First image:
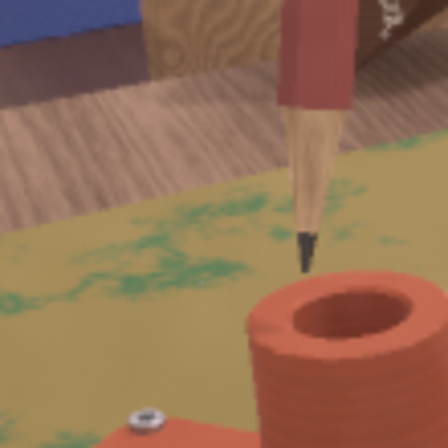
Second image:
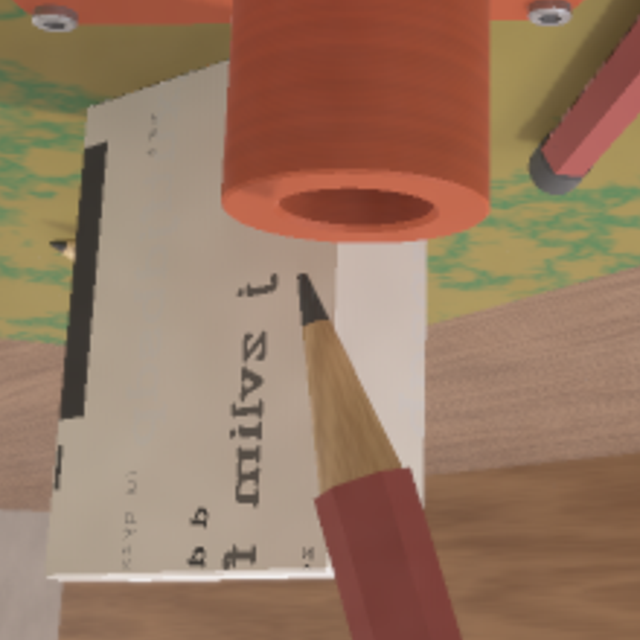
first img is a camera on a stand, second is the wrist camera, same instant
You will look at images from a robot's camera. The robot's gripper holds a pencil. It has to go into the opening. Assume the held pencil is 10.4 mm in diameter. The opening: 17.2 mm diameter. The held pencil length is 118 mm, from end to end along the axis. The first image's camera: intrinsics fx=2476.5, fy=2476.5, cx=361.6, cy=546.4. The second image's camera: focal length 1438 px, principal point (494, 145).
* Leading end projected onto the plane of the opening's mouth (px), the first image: (310, 323)
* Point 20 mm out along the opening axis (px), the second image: (351, 392)
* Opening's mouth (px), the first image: (348, 311)
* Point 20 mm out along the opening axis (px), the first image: (335, 181)

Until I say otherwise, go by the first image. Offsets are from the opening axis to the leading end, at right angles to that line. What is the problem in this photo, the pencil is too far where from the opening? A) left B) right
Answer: A

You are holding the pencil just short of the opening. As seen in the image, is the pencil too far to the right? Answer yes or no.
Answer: No

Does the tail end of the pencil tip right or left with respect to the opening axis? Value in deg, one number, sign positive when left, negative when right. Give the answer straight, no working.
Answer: -9
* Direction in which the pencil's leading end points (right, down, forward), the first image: [-0.06, 0.97, 0.24]
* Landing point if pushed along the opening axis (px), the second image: (304, 204)
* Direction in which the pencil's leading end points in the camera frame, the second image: [-0.31, -0.90, 0.31]

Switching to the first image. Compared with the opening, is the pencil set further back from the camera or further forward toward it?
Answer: Further forward

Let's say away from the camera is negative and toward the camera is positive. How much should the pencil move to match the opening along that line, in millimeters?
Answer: -2.7 mm
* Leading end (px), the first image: (305, 272)
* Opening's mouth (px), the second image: (356, 211)

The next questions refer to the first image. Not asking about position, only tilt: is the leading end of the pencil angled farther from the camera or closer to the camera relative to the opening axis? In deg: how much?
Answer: Closer, 16°

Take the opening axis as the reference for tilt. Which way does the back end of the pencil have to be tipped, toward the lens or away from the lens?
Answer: Toward the lens
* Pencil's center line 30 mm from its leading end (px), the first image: (317, 56)
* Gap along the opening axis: 7.9 mm
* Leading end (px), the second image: (301, 274)

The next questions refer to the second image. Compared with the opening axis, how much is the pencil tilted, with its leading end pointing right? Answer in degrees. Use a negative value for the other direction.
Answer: -18
